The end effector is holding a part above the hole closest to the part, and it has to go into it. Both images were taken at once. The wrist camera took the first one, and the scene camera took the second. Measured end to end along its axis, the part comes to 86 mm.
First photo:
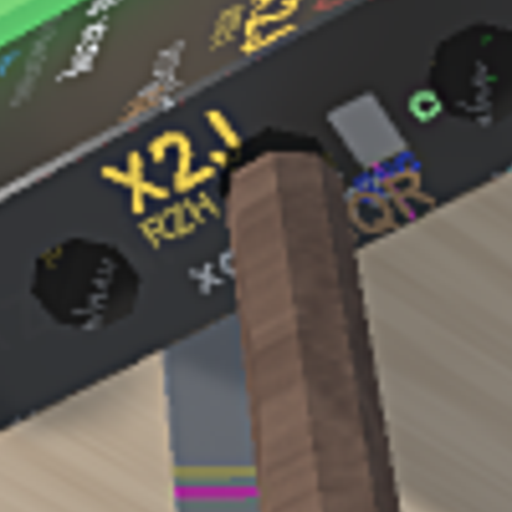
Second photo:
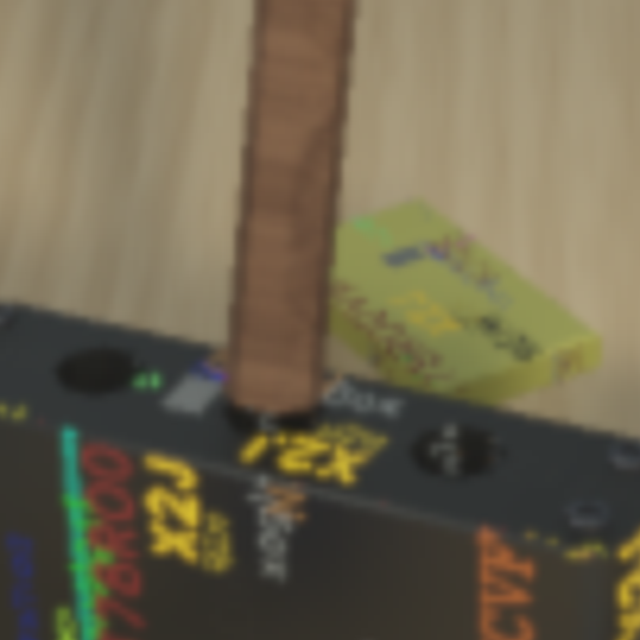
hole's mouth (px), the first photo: [279, 182]
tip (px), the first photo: [285, 193]
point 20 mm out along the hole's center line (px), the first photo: [266, 294]
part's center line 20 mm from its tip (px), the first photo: [306, 348]
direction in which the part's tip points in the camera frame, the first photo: [-0.14, -0.66, 0.74]
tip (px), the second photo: [272, 395]
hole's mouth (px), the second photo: [274, 410]
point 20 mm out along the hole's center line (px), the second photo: [266, 259]
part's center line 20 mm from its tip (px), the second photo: [286, 226]
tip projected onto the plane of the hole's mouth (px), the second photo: [273, 407]
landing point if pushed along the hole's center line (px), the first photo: [285, 184]
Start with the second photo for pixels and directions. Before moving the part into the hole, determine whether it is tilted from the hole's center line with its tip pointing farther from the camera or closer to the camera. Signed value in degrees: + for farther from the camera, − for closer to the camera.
-14
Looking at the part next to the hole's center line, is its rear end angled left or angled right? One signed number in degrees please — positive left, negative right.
-7
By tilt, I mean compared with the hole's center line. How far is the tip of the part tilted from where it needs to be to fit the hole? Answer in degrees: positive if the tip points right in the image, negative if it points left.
-7°
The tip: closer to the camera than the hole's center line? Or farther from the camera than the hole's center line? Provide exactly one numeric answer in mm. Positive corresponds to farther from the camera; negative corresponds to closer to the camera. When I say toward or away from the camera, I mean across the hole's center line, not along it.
0.7
